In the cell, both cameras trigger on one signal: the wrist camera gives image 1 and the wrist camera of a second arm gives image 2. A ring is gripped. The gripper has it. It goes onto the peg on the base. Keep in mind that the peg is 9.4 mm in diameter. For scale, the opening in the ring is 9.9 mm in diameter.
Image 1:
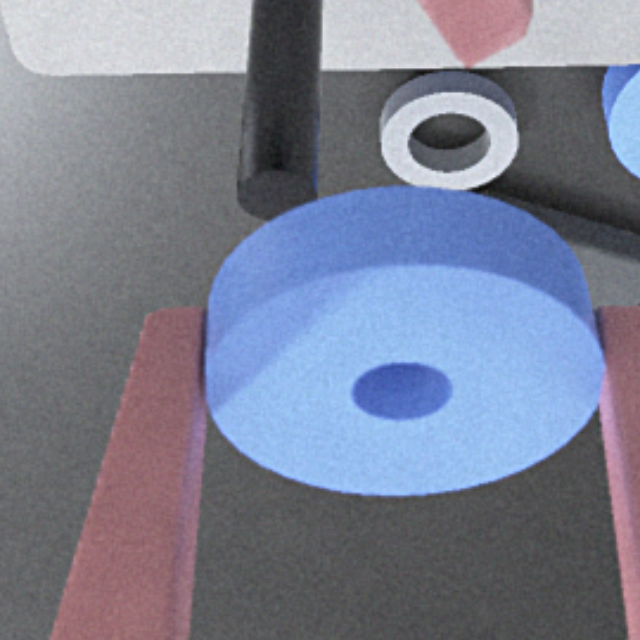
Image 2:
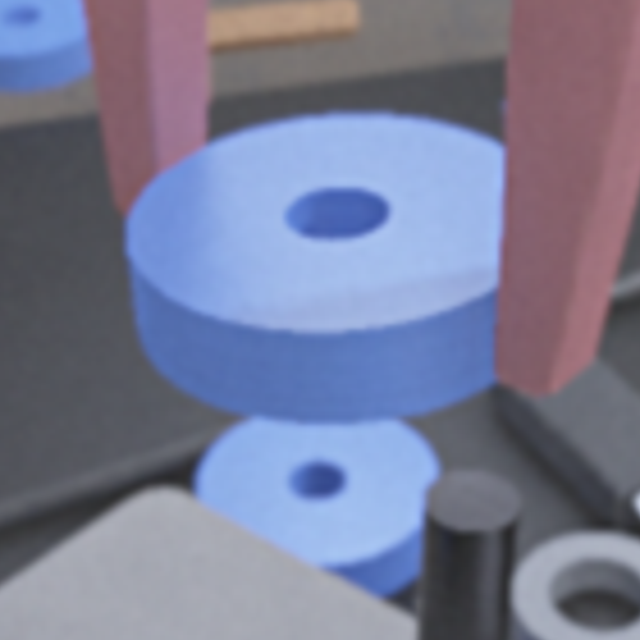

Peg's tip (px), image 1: x=277, y=196
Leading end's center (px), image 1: x=394, y=312
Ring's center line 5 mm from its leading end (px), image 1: x=398, y=351
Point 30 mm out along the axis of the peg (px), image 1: x=264, y=427
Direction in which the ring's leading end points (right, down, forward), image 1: [0.04, -0.71, 0.71]
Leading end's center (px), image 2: x=343, y=303
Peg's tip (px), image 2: x=471, y=500
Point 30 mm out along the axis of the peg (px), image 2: x=489, y=227
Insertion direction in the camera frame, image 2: [-0.01, 0.88, 0.47]
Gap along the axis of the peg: 18 mm
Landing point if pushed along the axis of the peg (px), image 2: x=339, y=463
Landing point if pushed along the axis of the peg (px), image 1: x=392, y=175

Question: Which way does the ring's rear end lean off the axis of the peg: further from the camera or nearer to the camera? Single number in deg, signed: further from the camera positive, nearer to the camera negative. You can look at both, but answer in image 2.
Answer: -1

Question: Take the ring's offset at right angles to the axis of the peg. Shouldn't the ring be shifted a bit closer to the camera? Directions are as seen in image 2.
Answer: Yes

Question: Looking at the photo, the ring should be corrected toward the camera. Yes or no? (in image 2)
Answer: Yes

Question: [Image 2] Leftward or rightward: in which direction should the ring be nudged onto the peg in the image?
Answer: Rightward

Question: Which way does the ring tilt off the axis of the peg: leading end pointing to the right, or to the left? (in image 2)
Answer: Right

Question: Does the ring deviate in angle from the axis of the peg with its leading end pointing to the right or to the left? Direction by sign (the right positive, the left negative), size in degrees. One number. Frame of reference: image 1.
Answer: -3
